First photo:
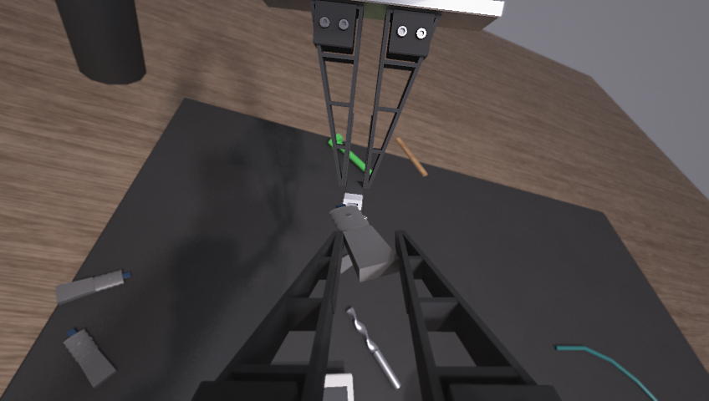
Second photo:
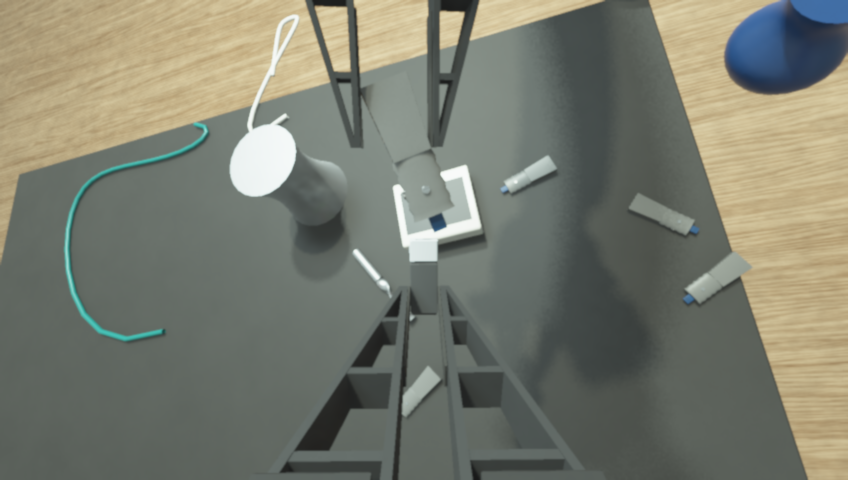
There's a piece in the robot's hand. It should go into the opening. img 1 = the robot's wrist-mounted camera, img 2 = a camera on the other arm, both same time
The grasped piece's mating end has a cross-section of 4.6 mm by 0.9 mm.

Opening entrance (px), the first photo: [352, 204]
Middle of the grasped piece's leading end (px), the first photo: [340, 205]
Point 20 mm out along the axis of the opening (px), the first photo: [350, 227]
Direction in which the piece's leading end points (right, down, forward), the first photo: [-0.31, -0.43, 0.85]
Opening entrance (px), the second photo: [423, 239]
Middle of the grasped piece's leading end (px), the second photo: [440, 230]
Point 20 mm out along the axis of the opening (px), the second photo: [422, 173]
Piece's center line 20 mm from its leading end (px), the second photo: [416, 167]
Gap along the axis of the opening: 3.0 mm
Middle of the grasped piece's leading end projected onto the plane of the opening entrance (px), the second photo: [440, 239]
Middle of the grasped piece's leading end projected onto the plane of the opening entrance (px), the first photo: [340, 202]
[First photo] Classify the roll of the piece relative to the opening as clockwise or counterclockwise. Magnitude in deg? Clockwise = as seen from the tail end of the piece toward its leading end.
8° counterclockwise
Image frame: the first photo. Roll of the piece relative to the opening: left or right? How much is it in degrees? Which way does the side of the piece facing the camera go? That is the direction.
8° left
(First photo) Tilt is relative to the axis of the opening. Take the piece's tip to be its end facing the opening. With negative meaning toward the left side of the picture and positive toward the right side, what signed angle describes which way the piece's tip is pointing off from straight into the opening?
-21°
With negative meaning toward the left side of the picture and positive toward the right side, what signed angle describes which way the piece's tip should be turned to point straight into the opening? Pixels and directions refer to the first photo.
+21°
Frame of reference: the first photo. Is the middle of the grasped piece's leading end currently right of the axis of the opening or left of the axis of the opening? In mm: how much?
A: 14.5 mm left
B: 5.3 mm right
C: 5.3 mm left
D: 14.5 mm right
C
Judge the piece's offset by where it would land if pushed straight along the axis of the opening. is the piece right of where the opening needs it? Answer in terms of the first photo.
no
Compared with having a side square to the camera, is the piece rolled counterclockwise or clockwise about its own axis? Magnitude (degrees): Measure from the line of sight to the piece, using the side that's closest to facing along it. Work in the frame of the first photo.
24° clockwise
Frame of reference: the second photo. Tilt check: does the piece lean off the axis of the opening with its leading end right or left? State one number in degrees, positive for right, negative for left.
+21
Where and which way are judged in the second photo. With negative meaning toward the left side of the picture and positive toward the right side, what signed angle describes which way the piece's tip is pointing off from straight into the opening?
+21°
